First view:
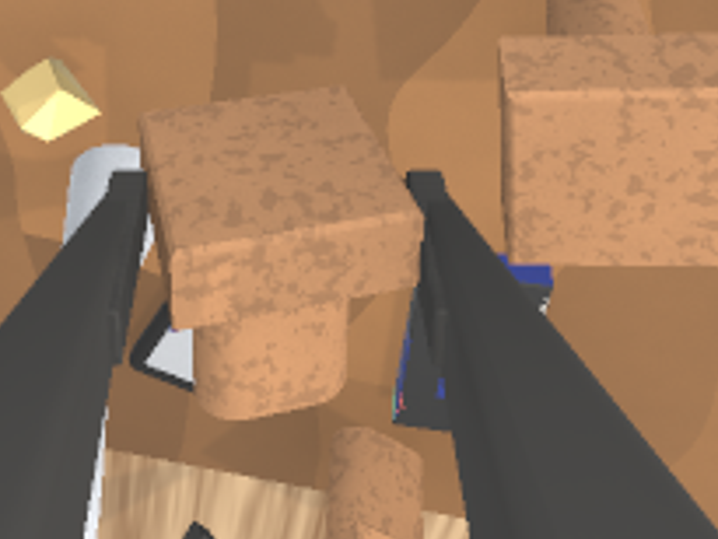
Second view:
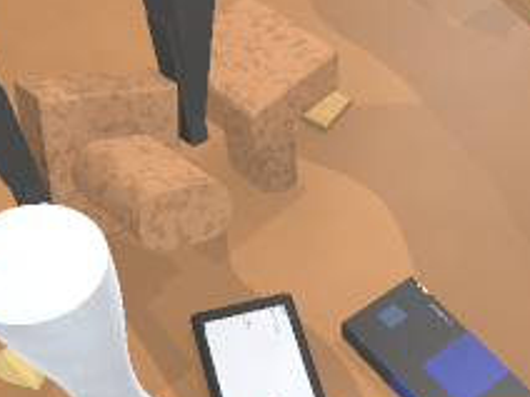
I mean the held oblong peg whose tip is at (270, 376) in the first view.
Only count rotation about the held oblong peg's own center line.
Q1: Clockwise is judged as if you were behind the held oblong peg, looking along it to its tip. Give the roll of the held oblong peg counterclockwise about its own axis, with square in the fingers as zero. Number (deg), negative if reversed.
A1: 14
